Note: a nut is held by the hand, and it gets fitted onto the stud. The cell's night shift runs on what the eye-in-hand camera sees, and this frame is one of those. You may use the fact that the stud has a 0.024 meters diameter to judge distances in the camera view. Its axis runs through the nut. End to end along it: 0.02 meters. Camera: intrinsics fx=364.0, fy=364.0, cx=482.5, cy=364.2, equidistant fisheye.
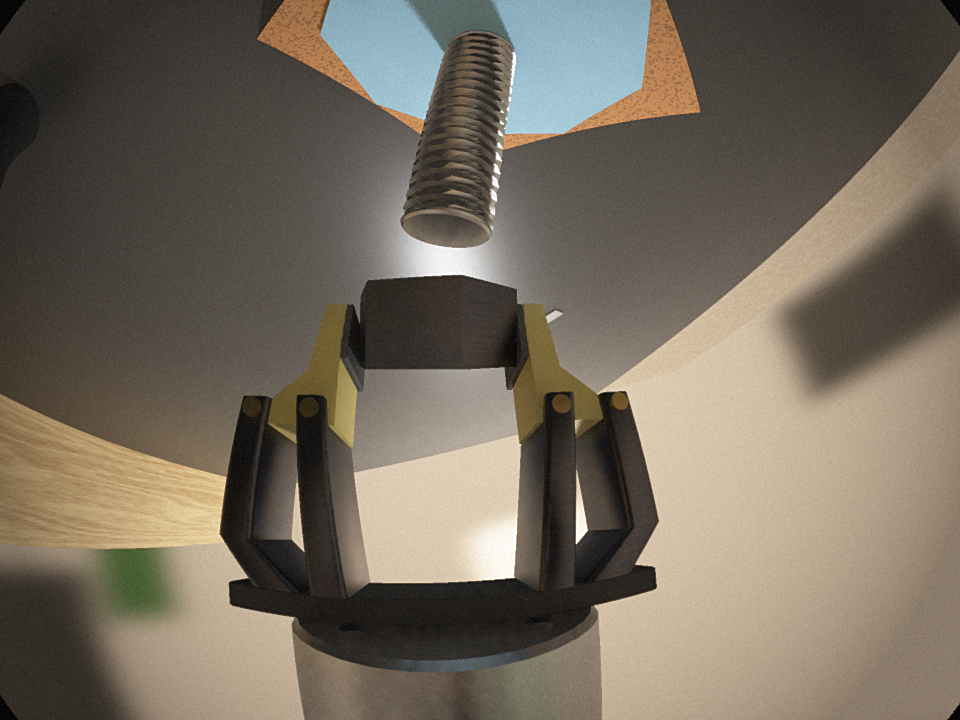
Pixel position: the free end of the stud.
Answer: (445, 232)
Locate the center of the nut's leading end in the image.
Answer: (434, 291)
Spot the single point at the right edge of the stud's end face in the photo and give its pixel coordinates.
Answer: (487, 239)
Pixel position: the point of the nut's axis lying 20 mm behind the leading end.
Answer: (434, 365)
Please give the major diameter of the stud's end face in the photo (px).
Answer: 86 px
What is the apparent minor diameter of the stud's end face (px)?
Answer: 33 px
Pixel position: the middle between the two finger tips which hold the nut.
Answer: (434, 325)
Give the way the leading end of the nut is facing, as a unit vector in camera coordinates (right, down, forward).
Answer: [0.00, -1.00, -0.03]
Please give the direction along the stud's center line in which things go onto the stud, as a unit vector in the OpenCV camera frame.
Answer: [0.12, -0.99, 0.05]
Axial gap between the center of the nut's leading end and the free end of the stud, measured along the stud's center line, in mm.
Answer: 13 mm
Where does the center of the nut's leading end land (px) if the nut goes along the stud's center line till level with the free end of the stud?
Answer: (441, 245)
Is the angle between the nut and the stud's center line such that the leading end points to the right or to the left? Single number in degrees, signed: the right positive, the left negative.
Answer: -7.9
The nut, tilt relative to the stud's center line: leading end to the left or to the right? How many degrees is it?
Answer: left, 7.9°
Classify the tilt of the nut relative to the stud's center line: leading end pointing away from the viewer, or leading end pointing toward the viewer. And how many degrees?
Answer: toward, 2.9°
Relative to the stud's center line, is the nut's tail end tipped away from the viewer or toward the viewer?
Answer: away
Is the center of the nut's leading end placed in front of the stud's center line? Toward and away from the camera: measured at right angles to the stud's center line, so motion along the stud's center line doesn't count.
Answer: no
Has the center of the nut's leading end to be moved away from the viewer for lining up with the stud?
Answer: no
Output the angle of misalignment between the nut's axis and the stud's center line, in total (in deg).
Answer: 8.4°
